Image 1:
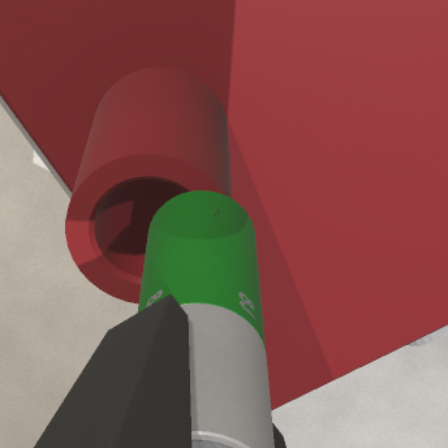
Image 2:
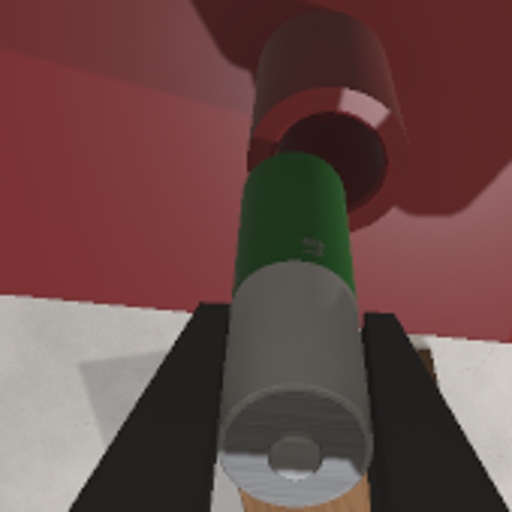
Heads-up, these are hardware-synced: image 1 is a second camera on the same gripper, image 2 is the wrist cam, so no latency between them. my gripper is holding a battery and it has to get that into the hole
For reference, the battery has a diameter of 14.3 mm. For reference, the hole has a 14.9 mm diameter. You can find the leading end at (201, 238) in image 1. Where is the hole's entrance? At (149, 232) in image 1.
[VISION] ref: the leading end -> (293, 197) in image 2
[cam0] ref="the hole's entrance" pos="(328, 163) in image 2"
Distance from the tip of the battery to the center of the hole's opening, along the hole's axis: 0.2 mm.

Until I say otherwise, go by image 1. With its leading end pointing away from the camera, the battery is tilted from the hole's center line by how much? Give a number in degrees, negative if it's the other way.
0

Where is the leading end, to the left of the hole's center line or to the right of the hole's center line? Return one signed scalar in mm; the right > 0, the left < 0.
7.0

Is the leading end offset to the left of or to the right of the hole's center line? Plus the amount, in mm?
7.0 mm right
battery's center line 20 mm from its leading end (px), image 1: (199, 317)
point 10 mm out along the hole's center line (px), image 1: (145, 268)
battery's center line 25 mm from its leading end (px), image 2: (294, 296)
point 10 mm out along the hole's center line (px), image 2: (330, 197)
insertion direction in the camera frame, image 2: [0.04, -0.39, 0.92]
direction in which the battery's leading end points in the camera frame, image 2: [0.02, -0.39, 0.92]
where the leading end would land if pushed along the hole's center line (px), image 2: (293, 196)
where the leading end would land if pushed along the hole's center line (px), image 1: (201, 237)

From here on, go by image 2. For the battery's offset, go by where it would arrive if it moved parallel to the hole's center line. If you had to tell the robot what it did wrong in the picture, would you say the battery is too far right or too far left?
I'd say it's too far left.
